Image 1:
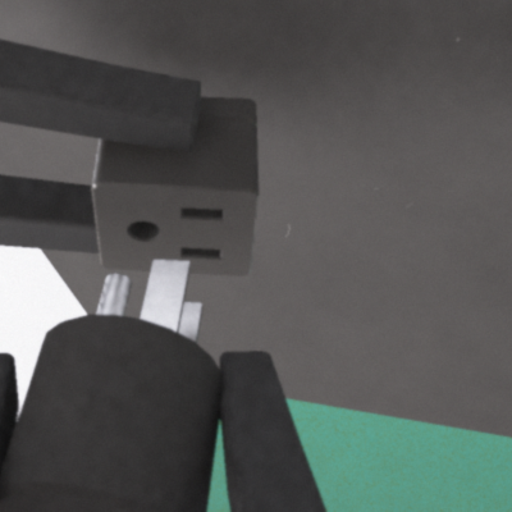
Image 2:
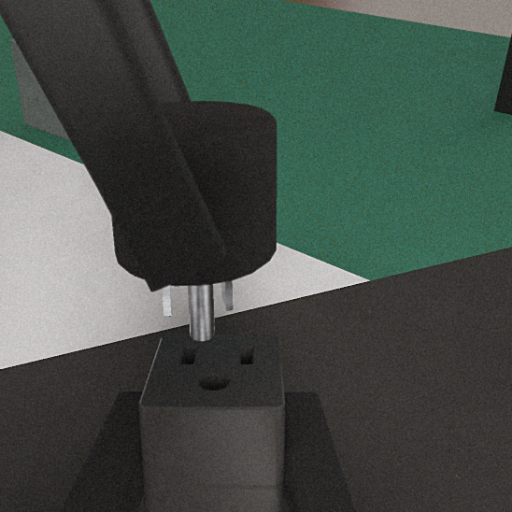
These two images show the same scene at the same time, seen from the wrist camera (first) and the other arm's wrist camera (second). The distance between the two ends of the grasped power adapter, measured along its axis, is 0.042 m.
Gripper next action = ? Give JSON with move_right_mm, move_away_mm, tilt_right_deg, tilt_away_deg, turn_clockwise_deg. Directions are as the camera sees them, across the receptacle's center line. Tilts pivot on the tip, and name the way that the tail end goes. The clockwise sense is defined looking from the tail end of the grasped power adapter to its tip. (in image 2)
{"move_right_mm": 3.2, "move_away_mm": 3.2, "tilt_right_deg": 1, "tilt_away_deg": 7, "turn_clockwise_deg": 10}
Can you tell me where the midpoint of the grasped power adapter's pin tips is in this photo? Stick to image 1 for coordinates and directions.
(151, 280)
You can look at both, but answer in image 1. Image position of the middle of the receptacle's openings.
(174, 233)
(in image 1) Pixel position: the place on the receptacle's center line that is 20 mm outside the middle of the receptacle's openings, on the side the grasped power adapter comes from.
(168, 329)
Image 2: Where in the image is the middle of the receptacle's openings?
(216, 366)
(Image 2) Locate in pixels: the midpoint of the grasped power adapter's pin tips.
(199, 319)
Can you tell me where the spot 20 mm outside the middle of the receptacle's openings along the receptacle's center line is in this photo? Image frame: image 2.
(214, 277)
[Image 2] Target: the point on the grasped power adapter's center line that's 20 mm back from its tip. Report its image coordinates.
(195, 229)
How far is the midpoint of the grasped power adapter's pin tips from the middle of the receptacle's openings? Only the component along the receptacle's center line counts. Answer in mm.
12.4 mm
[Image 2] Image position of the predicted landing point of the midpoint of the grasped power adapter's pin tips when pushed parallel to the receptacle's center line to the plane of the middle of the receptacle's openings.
(201, 375)
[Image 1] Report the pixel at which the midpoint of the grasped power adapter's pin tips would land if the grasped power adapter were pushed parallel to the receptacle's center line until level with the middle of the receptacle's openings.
(156, 223)
